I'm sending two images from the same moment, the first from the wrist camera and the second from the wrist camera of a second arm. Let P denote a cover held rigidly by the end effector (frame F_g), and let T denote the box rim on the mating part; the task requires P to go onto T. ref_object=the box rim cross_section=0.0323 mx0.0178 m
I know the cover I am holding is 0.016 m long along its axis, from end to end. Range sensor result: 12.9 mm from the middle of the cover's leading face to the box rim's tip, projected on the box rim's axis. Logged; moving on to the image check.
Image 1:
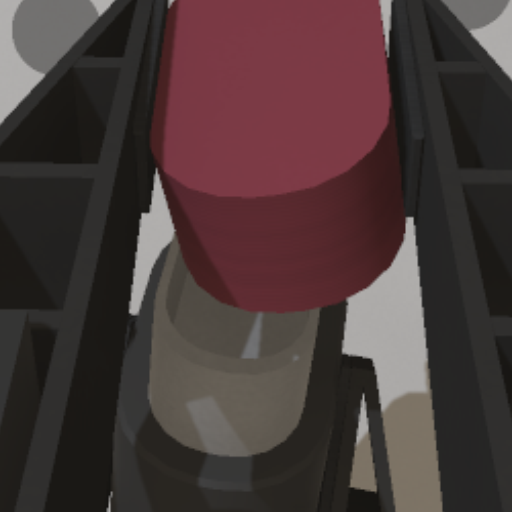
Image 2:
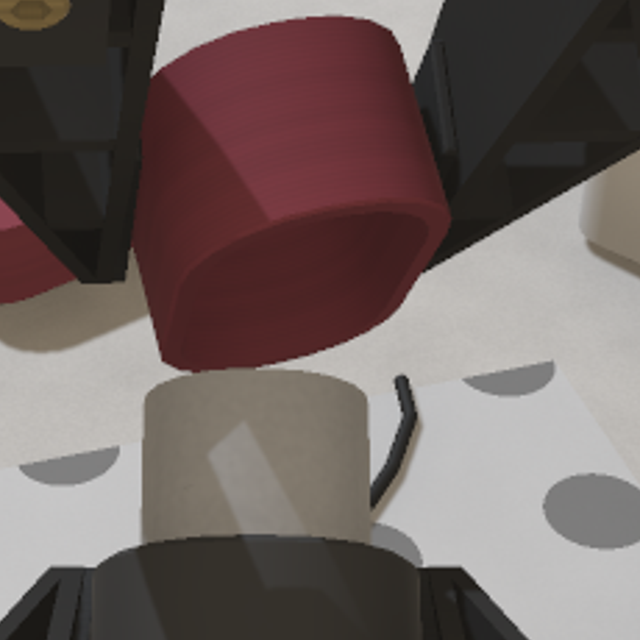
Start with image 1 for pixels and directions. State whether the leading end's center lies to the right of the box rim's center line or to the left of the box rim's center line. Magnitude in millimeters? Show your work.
Leading end at (293, 171), box rim at (248, 255)
Gap along the axis ≈ 12.9 mm
Pushed straight on, it lands at (281, 255)
Its miss has a component of 32.6 px to the right
Scale that way ≈ 8.81 px/mm
Offset = 32.6 / 8.81 = 3.7 mm
So: right, 3.7 mm
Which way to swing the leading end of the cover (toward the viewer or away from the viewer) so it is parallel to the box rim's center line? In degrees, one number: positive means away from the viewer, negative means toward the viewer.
-3
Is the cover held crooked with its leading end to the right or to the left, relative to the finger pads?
right
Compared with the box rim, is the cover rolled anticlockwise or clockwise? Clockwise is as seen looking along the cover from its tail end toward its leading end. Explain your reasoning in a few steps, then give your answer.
Across its leading end, its midline runs from (187, 183) to (400, 159)
Matched to the box rim, that would run from (189, 172) to (400, 170)
So it's rolled about 8° anticlockwise
So: anticlockwise
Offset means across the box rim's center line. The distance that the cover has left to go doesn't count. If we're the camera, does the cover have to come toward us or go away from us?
toward us
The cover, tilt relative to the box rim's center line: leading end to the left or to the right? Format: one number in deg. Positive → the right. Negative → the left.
+14
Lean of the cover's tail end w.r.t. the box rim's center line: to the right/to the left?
left
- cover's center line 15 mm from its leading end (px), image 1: (271, 65)
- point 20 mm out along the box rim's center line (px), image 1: (264, 120)
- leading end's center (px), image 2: (298, 297)
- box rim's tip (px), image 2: (256, 436)
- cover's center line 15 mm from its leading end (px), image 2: (255, 140)
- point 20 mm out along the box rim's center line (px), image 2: (256, 217)
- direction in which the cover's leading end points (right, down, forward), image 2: [0.25, 0.95, -0.20]
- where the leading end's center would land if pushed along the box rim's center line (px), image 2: (299, 439)
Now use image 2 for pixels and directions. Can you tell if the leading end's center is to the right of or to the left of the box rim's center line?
right
